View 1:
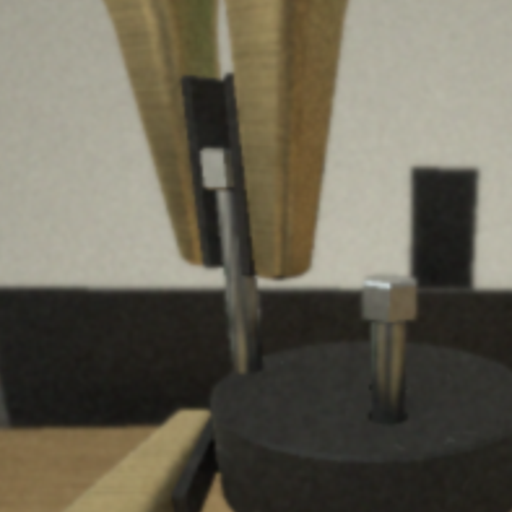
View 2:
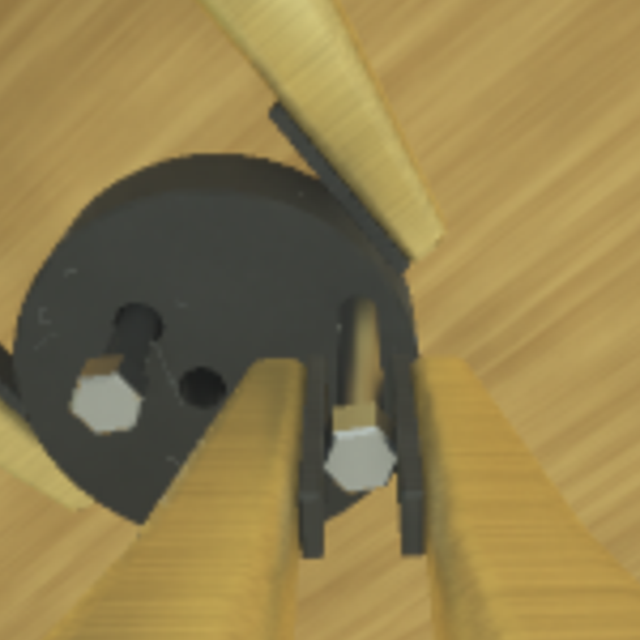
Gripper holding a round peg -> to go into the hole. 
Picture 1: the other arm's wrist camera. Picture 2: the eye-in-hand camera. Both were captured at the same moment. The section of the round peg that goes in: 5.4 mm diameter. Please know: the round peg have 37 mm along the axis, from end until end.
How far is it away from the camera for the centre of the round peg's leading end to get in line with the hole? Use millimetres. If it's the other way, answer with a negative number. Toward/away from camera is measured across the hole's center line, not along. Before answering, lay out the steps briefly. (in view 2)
View 2: leading end at x=357, y=313, hole at x=202, y=388
View 1: leading end at x=249, y=368, hole at x=387, y=388
Let g be the gap along the axis, d the offset away from view 2's camera, and s the offset to the right in view 2
s ≈ 20.2 mm
In view 2 it looks -15.1 mm out along the axis: 0.51 g + 0.85 d - 0.12 s = -15.1
In view 1 it looks 3.3 mm out along the axis: 0.93 g + 0.24 d + 0.26 s = 3.3
Solving: g = 2.1 mm, d = -16.2 mm
=> 16.2

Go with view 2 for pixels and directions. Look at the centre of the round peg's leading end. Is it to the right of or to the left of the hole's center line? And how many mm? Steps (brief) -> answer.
Leading end at x=357, y=313, hole at x=202, y=388
Gap along the axis ≈ 2.1 mm
Pushed straight in, it lands at x=357, y=307
Its miss has a component of 143.5 px to the right
Scale that way ≈ 7.11 px/mm
Offset = 143.5 / 7.11 = 20.2 mm
=> 20.2 mm right
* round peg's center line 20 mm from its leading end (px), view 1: x=238, y=257
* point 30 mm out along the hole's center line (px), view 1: x=388, y=215
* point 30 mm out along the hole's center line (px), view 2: x=170, y=512
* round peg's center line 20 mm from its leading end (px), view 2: x=359, y=384
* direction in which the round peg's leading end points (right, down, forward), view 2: [-0.04, -0.50, 0.86]
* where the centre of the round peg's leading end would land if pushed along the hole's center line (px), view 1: x=250, y=379
